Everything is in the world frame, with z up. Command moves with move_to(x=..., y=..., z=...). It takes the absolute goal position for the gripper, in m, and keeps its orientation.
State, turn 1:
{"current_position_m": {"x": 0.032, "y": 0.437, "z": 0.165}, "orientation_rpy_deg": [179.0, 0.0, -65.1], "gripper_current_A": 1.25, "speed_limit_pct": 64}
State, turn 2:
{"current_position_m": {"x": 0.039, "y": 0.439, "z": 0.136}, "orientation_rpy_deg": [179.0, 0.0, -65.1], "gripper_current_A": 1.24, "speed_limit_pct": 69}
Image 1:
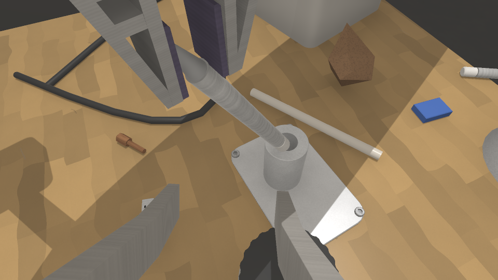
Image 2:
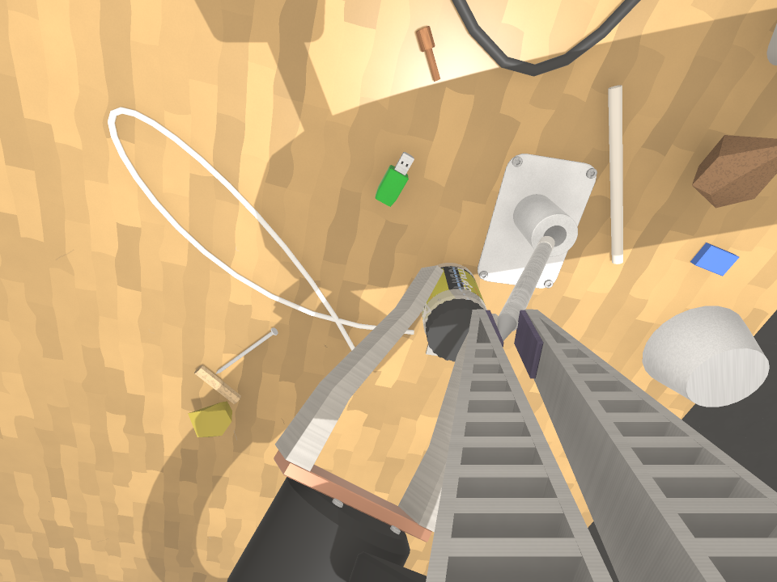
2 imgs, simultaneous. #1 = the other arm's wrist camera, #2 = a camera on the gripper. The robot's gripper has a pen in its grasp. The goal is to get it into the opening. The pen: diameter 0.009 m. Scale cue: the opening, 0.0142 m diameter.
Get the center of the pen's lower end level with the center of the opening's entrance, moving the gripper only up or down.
move_to(x=0.039, y=0.439, z=0.132)
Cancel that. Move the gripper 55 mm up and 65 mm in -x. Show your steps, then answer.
Now at {"x": 0.039, "y": 0.439, "z": 0.136}
Move by {"x": -0.065, "y": 0.000, "z": 0.055}
x: 0.039 - 0.065 = -0.026
y: 0.439 + 0.000 = 0.439
z: 0.136 + 0.055 = 0.191
Answer: move_to(x=-0.026, y=0.439, z=0.191)
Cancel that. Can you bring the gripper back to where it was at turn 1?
move_to(x=0.032, y=0.437, z=0.165)
